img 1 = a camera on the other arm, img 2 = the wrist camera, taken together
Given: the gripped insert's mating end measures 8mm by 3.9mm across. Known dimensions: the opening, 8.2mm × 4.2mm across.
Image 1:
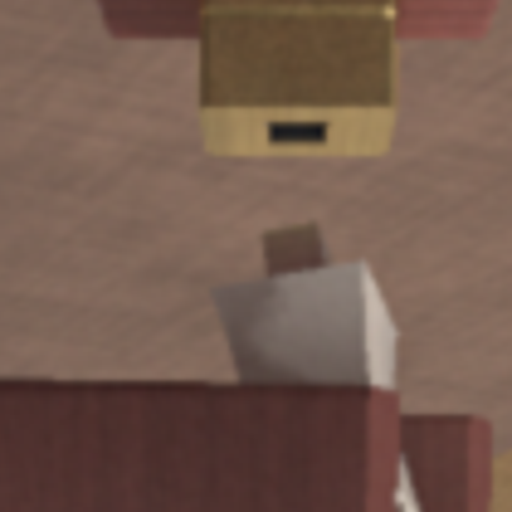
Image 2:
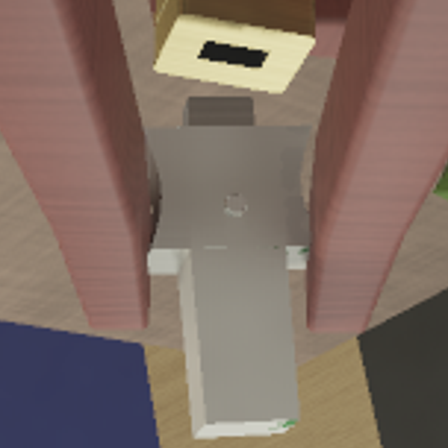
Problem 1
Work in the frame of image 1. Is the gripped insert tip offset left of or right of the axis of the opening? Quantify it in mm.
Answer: 0.0 mm

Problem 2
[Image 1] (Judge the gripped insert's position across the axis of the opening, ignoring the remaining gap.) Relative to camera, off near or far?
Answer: Far

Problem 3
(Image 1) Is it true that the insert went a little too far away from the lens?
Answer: Yes

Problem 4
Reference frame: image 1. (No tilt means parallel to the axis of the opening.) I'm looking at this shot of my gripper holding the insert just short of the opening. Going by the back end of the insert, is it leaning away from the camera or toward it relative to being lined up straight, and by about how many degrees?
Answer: Toward the camera, 7.9°

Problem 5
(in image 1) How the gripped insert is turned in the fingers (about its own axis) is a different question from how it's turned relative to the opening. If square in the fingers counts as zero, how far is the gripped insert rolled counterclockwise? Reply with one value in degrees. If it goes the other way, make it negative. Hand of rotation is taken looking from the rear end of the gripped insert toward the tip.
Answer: -10.0

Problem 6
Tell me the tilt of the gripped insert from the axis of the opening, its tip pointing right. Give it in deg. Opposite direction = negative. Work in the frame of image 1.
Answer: -8.0

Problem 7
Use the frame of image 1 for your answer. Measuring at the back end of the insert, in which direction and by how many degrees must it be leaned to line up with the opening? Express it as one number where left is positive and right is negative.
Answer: +8.0°

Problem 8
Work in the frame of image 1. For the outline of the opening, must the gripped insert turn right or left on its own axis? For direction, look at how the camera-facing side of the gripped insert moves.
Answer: Right

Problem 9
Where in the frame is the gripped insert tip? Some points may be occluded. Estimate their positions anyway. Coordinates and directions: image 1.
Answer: [297, 240]

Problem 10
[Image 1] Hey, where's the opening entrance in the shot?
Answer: [297, 132]

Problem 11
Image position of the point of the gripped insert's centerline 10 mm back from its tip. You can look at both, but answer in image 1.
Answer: [317, 382]

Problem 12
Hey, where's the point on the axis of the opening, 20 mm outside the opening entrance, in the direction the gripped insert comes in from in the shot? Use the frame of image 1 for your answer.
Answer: [297, 426]

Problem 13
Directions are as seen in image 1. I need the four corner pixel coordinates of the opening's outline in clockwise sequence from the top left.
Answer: [266, 120], [328, 120], [326, 143], [268, 143]

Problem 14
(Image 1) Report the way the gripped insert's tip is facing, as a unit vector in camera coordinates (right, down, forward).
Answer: [-0.14, -0.91, 0.39]

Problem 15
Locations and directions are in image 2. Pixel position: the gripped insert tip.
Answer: [217, 102]

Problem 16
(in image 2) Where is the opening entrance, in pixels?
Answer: [233, 55]

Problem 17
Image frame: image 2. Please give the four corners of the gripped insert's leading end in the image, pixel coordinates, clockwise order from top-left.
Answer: [186, 96], [252, 95], [246, 108], [182, 108]

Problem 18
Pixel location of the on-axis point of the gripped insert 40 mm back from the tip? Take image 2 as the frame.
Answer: [245, 427]

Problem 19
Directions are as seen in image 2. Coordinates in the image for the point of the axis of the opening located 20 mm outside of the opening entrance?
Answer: [232, 198]

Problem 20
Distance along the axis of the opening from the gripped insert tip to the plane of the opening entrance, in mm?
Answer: 7.2 mm

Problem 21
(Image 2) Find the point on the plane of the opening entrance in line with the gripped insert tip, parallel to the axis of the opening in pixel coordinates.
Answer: [217, 52]

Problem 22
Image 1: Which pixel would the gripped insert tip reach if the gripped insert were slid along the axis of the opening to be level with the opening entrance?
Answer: [297, 138]
